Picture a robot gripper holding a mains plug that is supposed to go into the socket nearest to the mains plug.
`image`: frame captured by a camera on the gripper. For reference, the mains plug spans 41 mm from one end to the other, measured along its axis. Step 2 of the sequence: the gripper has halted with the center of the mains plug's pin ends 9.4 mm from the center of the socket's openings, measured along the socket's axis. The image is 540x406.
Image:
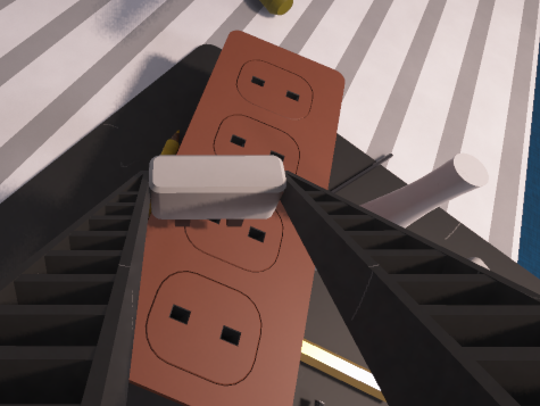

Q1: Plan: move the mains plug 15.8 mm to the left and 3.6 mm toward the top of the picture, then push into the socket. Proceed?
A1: Not yet. That move goes the wrong way. Swing the mains plug's back end 11° to the right and 4° toward the bottom of the picture, pivoting on its lower end. Roll it 20° clockwise, as seen from its back end. Move the mains plug 15.8 mm to the right and 3.6 mm toward the top of the picture. Then push it straight in.
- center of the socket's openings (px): [234, 225]
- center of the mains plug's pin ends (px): [207, 222]
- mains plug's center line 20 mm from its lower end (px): [211, 200]
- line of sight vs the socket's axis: 29°
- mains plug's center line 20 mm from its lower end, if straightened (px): [222, 204]
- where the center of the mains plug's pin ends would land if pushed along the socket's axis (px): [202, 230]
